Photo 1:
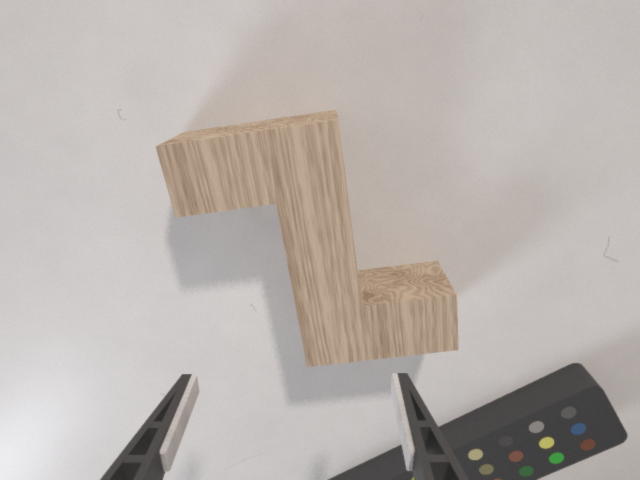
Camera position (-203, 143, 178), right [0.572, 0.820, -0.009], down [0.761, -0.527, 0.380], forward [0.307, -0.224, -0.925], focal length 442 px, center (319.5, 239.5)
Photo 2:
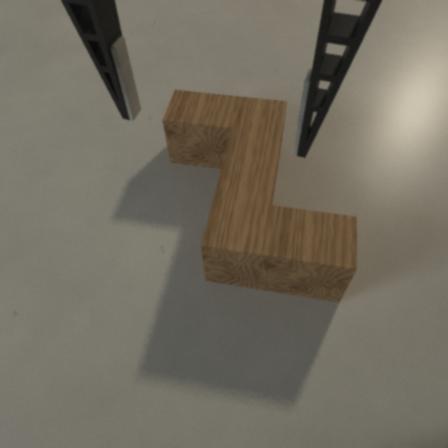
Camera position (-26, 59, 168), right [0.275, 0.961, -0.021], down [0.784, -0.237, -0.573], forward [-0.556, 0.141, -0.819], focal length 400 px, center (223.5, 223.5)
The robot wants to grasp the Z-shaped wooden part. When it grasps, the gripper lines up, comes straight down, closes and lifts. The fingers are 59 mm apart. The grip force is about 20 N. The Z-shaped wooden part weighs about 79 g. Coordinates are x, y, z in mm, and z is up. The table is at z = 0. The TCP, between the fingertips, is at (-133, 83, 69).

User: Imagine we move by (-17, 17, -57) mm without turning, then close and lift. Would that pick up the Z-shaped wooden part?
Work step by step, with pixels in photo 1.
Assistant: Open fingertips: (239, 241) and (385, 239)
Their height above the table: 13 mm
Way in: clear.
The fingers overlap it by 18 mm from their tips.
Width at the pads: 25 mm
Once gripped, the pads press on it about 5° from head-on.
Weight: about 79 g
Center of mass: (321, 241), 1 mm horizontally from the middle of where it's gripped
The pads can hold that.
Answer: Yes

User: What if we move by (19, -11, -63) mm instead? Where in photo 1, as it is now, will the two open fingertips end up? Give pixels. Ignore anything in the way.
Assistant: (244, 327) and (373, 326)

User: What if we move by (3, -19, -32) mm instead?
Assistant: (189, 353) and (342, 352)
